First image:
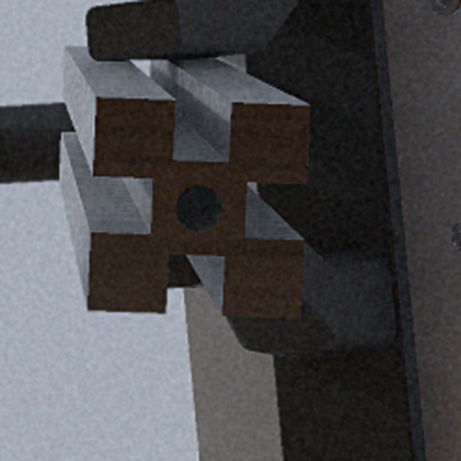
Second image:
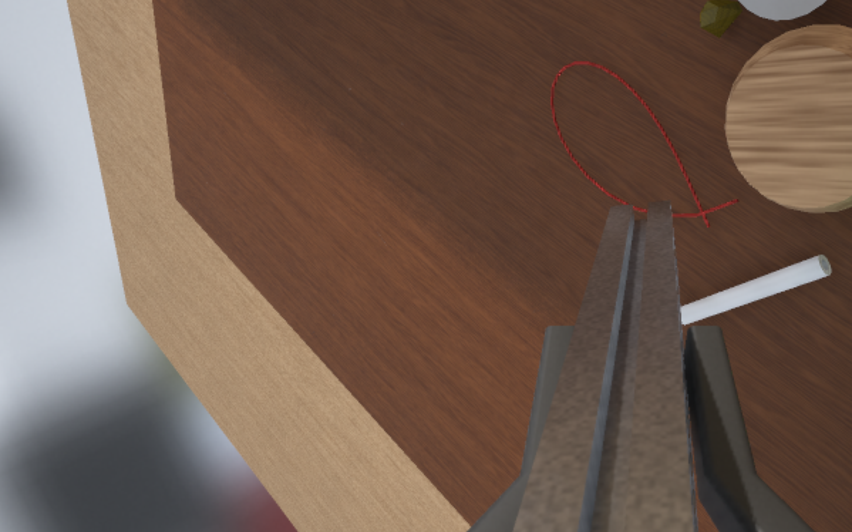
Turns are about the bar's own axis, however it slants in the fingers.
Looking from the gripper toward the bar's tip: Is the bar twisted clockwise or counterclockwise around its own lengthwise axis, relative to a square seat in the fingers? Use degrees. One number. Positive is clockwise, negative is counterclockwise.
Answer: -8
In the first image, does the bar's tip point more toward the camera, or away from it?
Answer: toward
